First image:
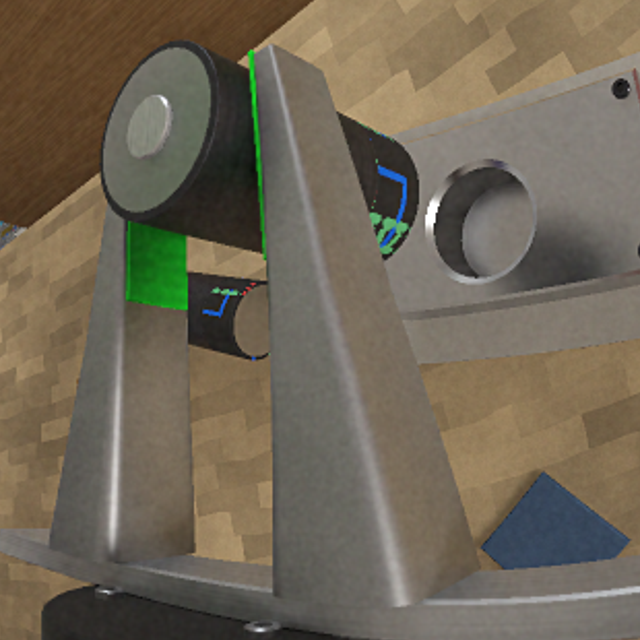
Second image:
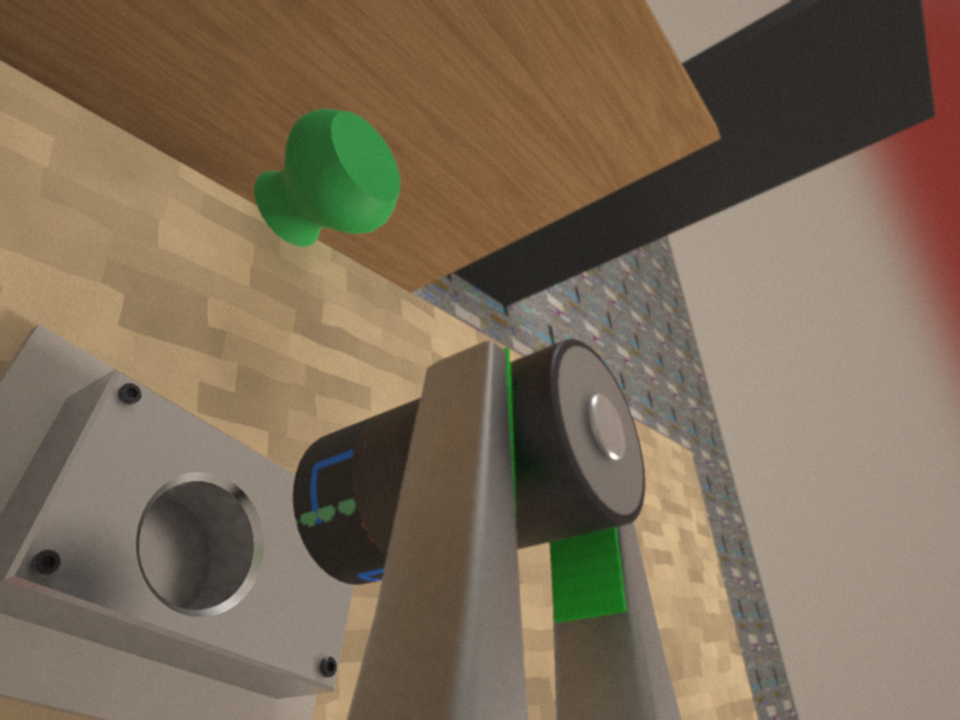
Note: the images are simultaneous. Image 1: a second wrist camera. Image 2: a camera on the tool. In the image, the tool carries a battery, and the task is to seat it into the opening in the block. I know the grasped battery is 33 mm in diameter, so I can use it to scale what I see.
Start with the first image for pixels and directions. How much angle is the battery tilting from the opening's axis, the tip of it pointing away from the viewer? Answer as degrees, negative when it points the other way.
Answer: -0.2
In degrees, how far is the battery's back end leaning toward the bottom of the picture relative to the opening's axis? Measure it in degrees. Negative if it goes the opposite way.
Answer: 0.3
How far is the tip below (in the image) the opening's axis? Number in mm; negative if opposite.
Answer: 6.3
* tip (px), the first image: [359, 202]
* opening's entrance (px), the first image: [479, 221]
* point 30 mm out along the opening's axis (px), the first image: [432, 202]
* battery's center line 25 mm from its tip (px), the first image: [289, 177]
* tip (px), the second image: [351, 506]
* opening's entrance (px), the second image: [205, 541]
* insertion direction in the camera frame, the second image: [-0.81, 0.33, 0.49]
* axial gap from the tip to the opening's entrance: 59.9 mm
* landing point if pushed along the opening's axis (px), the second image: [188, 556]
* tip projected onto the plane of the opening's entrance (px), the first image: [470, 240]
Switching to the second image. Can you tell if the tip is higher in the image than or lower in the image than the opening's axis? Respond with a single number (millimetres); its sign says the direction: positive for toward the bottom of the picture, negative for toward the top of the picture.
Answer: 2.4
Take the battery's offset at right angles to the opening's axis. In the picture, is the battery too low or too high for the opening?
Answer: It's too low in the picture.
